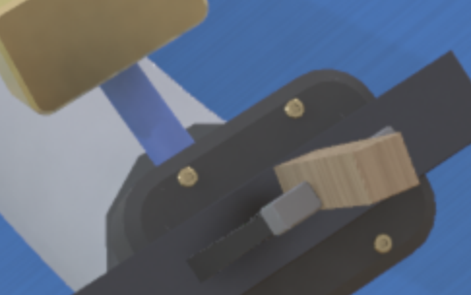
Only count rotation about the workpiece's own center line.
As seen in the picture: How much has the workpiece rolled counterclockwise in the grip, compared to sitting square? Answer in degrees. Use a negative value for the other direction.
-10.8
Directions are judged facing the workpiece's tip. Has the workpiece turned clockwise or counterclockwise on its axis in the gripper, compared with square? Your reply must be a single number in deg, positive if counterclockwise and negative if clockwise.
-10.8
